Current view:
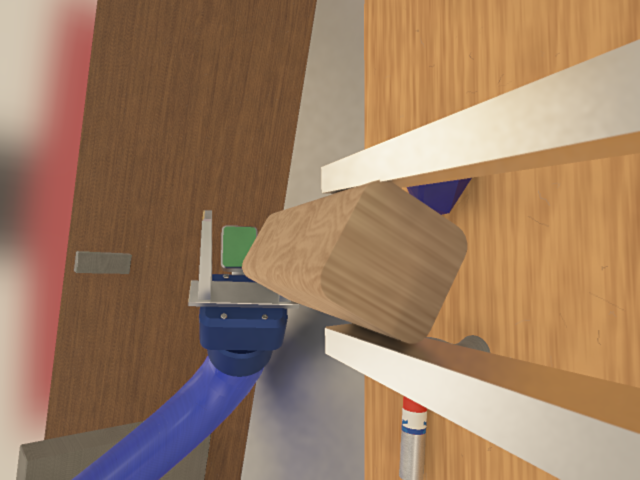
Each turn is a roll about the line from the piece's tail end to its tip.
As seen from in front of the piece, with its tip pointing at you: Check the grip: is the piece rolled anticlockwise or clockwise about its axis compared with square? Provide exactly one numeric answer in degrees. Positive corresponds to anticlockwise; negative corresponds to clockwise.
31
